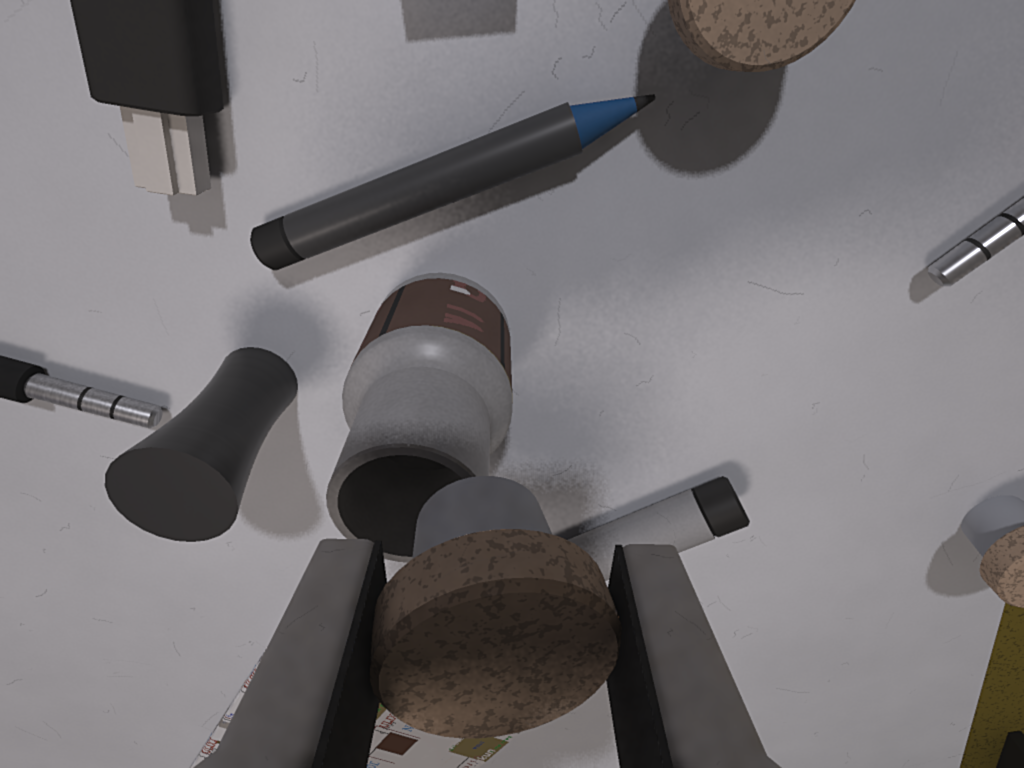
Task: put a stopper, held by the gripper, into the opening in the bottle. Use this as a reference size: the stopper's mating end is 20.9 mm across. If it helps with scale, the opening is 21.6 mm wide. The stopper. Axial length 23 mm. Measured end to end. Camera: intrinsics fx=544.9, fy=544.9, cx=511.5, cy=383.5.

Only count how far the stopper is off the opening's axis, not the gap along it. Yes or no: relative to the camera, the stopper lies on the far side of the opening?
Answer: No
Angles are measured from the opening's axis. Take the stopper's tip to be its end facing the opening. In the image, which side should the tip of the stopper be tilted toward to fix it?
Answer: Right
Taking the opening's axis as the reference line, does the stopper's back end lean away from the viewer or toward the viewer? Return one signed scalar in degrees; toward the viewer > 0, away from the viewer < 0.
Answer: 1
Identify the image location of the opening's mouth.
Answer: [407, 509]
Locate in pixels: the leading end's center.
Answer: [480, 524]
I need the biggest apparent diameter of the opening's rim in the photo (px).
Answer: 139 px
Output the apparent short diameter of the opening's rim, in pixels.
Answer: 101 px
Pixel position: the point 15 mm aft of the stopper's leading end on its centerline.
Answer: [492, 610]
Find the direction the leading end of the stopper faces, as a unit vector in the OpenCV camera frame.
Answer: [-0.16, -0.51, 0.85]
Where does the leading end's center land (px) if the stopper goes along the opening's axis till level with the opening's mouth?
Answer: [480, 504]
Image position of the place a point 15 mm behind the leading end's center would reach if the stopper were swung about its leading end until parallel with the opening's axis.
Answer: [476, 612]
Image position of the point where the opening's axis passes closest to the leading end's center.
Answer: [403, 529]
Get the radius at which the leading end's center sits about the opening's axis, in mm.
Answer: 11.5 mm
